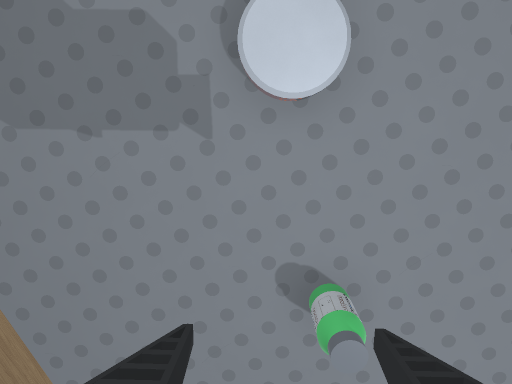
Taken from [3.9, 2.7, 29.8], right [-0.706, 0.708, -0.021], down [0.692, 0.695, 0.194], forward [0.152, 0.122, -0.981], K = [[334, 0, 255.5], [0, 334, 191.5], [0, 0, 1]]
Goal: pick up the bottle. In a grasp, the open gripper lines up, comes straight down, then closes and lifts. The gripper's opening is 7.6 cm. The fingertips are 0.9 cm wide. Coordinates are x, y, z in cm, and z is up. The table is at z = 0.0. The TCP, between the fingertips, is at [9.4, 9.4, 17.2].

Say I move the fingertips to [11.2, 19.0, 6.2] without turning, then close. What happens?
It's held firmly, and lifts cleanly.

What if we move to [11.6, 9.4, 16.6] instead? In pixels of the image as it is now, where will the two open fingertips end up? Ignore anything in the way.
[163, 356] and [332, 361]

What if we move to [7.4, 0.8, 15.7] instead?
[84, 152] and [262, 155]

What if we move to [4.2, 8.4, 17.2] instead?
[263, 233] and [458, 237]

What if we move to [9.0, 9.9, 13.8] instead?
[218, 294] and [364, 298]

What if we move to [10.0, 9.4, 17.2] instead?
[183, 342] and [363, 347]

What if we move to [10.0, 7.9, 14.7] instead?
[172, 290] and [327, 294]
